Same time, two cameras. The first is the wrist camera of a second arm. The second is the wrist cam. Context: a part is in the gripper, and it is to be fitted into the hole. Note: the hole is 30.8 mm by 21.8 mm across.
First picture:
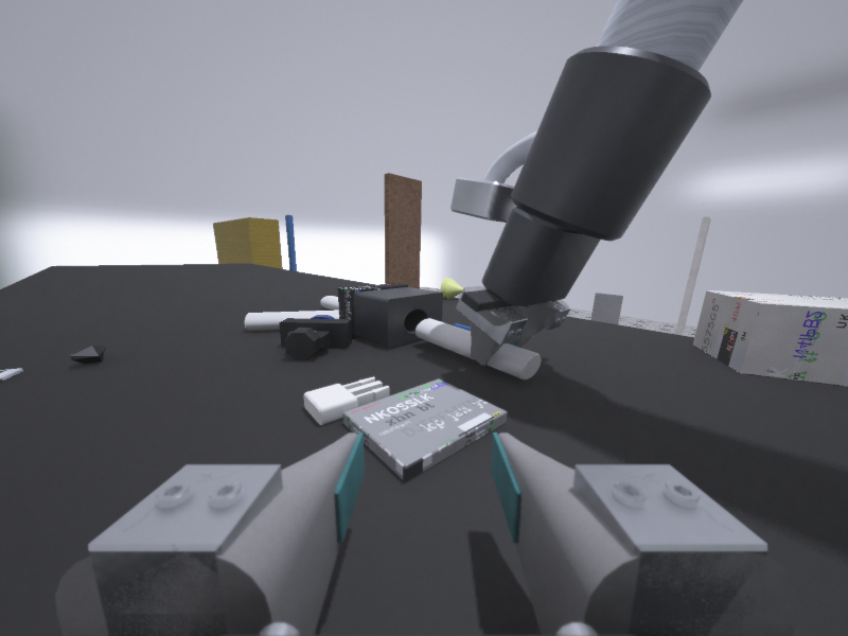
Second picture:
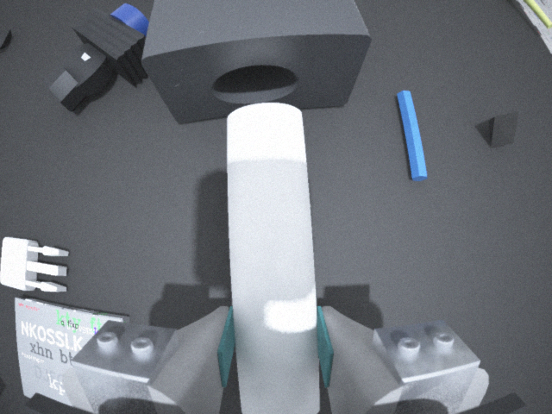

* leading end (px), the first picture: (425, 328)

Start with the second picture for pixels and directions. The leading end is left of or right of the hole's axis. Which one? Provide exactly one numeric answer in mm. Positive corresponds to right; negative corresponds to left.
2.1
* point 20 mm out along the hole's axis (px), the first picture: (432, 325)

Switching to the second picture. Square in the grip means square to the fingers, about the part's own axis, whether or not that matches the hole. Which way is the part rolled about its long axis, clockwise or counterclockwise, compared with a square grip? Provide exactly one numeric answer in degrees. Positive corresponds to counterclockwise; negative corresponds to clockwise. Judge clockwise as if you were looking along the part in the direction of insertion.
3.7

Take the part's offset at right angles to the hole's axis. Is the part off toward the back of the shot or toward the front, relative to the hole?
Toward the back
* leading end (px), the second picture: (264, 114)
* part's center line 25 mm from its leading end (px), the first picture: (444, 335)
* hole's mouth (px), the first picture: (416, 321)
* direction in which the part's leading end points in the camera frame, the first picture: [-0.70, -0.24, 0.67]
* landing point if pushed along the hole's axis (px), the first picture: (417, 326)
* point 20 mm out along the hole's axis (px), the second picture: (260, 132)
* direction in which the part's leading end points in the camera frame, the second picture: [-0.06, -0.98, 0.17]

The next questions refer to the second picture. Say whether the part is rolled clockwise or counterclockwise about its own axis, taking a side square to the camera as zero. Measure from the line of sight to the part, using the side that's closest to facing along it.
counterclockwise
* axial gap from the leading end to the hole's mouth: 9.6 mm
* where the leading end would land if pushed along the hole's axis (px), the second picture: (261, 93)

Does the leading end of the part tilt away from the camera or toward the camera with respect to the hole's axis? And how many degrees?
toward, 3.0 degrees

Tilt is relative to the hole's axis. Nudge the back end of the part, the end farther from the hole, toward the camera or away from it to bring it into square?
Toward the camera

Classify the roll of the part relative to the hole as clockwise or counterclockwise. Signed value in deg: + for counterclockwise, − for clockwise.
4.0
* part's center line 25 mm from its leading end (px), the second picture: (267, 178)

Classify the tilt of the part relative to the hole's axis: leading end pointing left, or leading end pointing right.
right
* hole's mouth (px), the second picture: (255, 85)
